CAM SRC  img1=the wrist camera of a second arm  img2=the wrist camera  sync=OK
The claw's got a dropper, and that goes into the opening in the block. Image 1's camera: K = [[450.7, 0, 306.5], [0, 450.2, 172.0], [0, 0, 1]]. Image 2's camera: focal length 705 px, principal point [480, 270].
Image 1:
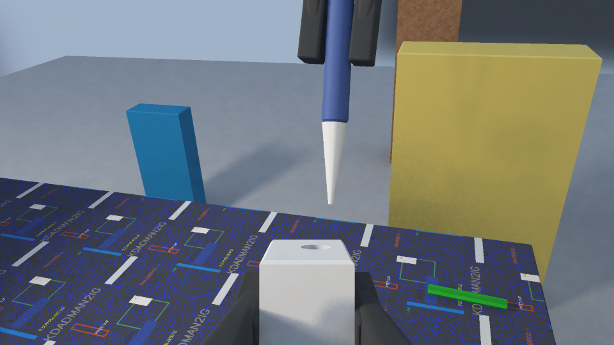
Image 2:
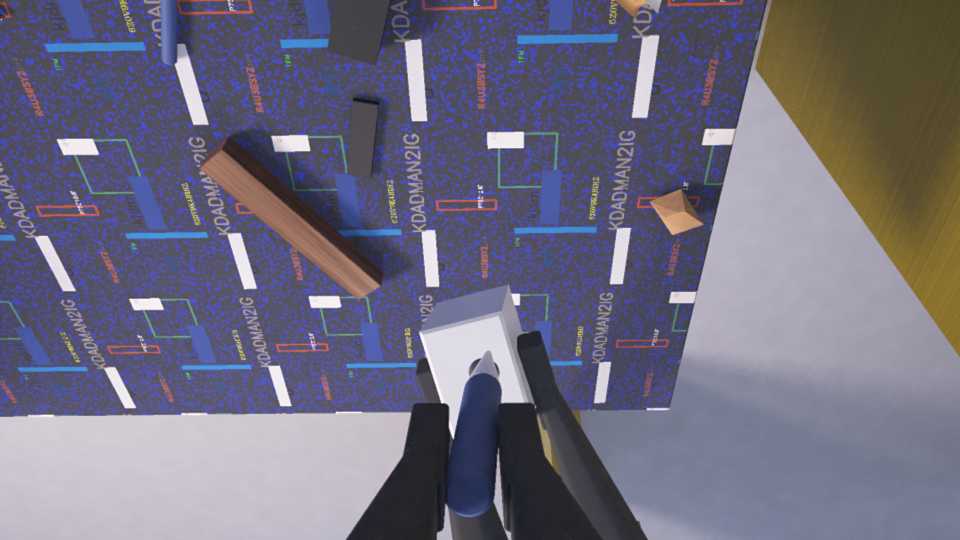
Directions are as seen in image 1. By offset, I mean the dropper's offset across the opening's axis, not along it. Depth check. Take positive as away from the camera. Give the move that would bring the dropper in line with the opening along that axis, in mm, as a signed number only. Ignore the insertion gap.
-10.4
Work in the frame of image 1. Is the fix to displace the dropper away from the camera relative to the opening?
No
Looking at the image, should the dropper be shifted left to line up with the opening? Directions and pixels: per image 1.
Yes
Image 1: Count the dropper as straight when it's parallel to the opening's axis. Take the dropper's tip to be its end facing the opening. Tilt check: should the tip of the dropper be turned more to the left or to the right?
right
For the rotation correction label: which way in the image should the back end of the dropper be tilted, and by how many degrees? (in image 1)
Left, 2.9°
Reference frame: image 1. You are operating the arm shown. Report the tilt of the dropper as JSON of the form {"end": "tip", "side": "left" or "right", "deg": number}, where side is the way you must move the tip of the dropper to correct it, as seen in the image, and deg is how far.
{"end": "tip", "side": "right", "deg": 2.9}
